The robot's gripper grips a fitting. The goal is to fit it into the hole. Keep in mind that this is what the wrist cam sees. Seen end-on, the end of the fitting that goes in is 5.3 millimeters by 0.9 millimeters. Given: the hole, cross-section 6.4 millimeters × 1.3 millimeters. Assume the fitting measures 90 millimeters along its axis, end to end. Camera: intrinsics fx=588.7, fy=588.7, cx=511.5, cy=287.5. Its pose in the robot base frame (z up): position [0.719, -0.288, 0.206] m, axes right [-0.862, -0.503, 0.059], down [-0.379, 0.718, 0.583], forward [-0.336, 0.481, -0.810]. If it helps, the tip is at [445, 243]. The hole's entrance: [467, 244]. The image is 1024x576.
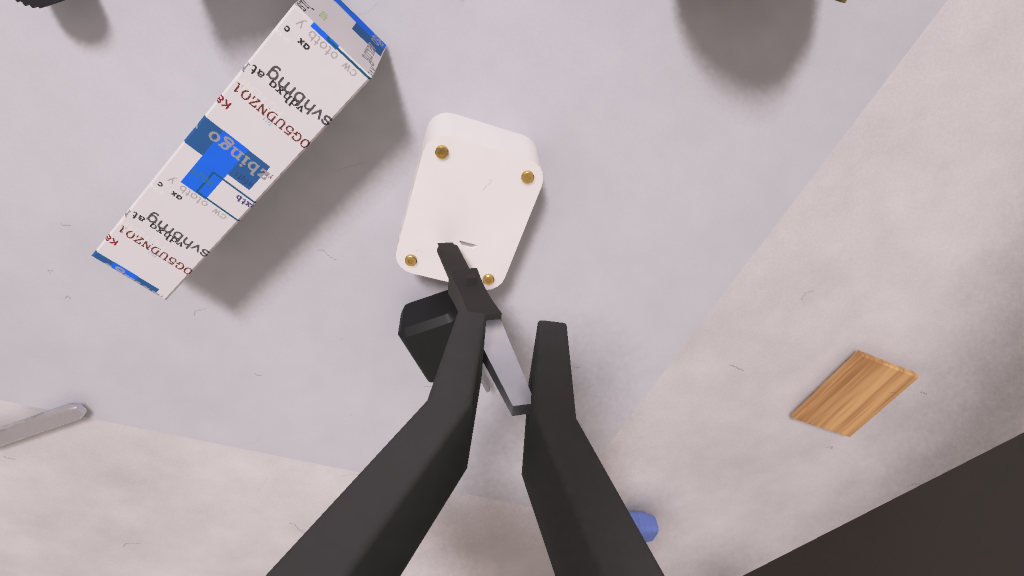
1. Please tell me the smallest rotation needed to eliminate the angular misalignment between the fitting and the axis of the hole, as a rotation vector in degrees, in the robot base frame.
[-14, 7, 0]
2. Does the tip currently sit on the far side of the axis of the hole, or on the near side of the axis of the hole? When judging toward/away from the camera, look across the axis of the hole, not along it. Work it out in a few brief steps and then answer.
Tip at [445, 243], hole at [467, 244]
Gap along the axis ≈ 1.2 mm
Pushed straight in, it lands at [445, 242]
Its miss has a component of 2.1 px to the near side
Scale that way ≈ 2.53 px/mm
Offset = 2.1 / 2.53 = 0.8 mm
Answer: near side
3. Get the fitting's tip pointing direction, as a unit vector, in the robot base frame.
[0.12, 0.23, -0.97]
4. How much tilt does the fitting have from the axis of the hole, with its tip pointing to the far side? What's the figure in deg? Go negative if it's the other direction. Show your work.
Tip at [445, 243]
50 mm back along its center line: [478, 315]
If it were straight, that would be at [438, 341]
The difference has a component of 23.6 px to the near side
At about 2.91 px/mm, that's 23.6 / 2.91 = 8.1 mm
Its rear end leans asin(8.1 / 50) = 9° that way, so its tip points to the far side
Answer: 9
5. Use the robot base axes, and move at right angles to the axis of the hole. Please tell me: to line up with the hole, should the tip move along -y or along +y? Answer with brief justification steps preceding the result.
Move right ≈ 7.7 mm, along [-0.90, -0.43, 0.00]
Move to the far side ≈ 0.8 mm, along [-0.43, 0.90, 0.00]
y: 7.7 × -0.43 + 0.8 × 0.9 = -2.6 mm
Answer: -y
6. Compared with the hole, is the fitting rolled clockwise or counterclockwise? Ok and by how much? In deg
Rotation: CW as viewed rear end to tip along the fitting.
14° counterclockwise
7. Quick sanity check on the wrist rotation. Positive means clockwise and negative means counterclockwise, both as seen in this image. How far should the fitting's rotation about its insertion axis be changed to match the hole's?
14°
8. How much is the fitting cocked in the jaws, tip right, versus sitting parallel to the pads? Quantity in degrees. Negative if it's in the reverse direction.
-19
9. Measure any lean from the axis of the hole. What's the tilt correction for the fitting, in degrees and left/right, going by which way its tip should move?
12° right
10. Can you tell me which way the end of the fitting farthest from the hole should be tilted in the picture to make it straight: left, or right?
Left
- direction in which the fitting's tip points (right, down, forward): [-0.28, -0.44, 0.86]
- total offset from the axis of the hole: 7.7 mm
